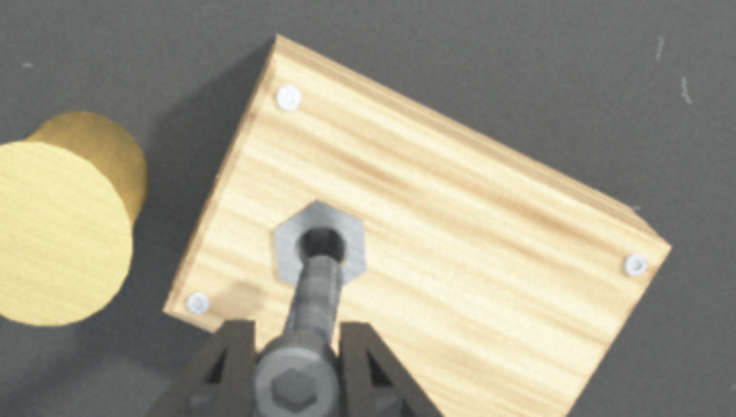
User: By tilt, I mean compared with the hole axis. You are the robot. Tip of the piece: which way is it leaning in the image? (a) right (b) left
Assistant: a
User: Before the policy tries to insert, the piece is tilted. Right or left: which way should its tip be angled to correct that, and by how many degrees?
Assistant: Left, 5.4 degrees
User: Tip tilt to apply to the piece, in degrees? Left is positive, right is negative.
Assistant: +5.4°
